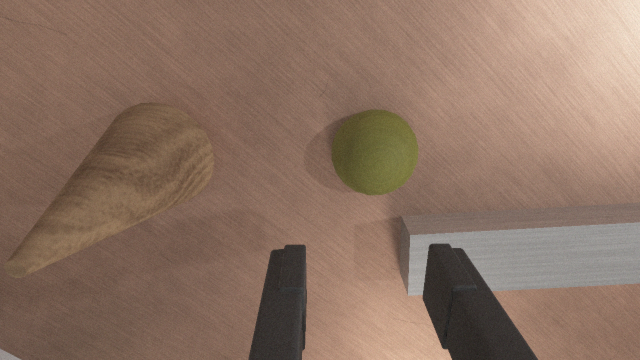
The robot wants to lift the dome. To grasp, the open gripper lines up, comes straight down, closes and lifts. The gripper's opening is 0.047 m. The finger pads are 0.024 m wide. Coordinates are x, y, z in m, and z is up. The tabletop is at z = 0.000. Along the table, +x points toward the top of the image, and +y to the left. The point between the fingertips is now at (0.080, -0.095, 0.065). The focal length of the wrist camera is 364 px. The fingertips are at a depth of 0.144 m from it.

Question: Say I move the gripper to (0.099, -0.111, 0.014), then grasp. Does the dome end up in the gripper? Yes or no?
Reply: No

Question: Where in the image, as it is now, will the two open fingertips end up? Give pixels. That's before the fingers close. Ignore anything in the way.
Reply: (340, 180) and (433, 179)
